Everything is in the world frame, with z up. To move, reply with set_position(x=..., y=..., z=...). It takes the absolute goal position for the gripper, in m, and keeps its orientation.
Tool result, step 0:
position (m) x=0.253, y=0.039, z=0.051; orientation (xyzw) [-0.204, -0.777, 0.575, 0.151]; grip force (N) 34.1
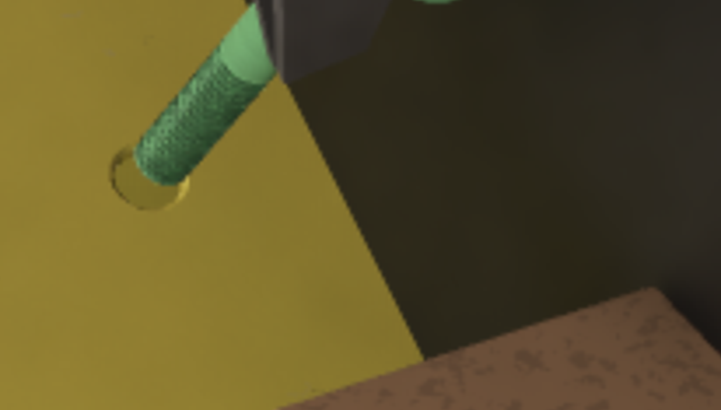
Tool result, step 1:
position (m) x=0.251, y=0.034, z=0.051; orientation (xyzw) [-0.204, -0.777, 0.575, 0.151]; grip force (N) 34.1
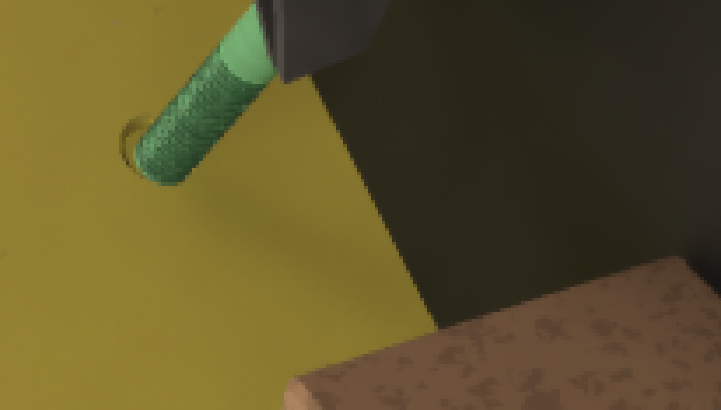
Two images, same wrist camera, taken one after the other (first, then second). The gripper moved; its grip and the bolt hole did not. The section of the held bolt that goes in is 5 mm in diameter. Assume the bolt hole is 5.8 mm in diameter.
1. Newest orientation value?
[-0.204, -0.777, 0.575, 0.151]

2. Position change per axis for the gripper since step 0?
x=-0.002, y=-0.005, z=0.000

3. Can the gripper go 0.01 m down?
set_position(x=0.251, y=0.034, z=0.041)
